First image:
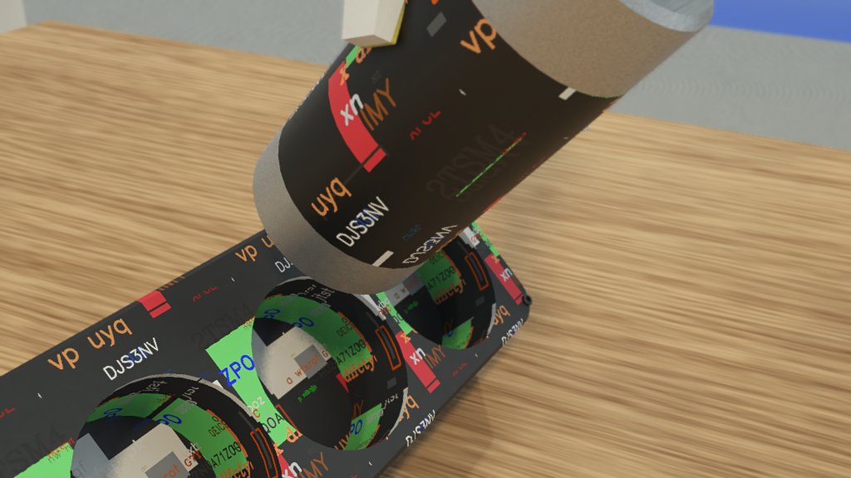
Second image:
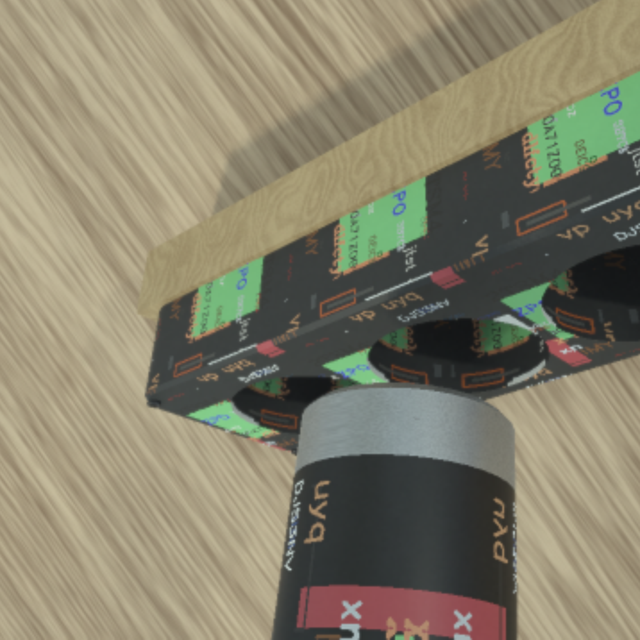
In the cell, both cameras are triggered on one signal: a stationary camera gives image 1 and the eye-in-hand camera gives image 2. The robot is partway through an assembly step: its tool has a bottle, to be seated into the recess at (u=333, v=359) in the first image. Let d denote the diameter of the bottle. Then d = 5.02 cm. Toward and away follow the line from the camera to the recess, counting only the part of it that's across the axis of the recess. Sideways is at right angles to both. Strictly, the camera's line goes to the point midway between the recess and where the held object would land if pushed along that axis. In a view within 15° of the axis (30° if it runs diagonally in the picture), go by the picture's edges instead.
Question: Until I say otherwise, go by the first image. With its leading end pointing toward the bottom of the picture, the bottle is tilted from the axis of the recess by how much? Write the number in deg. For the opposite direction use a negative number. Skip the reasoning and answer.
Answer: 3
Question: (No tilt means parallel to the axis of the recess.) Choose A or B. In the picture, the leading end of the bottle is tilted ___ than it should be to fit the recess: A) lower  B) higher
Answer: A
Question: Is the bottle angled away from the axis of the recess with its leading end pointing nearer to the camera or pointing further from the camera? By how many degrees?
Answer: Further, 3 deg
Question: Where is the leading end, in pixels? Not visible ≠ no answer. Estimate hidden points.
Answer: (336, 213)
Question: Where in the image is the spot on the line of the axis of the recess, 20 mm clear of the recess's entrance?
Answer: (376, 330)
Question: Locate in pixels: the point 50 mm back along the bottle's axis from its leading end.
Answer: (444, 102)
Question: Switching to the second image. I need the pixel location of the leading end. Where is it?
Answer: (408, 420)
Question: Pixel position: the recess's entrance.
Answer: (457, 359)
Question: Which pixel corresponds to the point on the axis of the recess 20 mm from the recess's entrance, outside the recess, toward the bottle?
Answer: (461, 428)
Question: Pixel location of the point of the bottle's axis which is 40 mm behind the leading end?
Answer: (396, 605)
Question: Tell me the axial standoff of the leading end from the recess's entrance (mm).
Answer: 27.8 mm
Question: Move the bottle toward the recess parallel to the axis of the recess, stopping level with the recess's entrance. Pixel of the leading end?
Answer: (406, 315)
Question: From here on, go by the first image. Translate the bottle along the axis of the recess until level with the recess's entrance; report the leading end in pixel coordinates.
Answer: (281, 261)
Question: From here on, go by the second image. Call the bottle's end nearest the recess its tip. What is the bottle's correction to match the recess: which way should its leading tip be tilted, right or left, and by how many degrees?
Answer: Left, 4 degrees
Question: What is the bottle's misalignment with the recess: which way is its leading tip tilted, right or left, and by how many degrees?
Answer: Right, 4 degrees
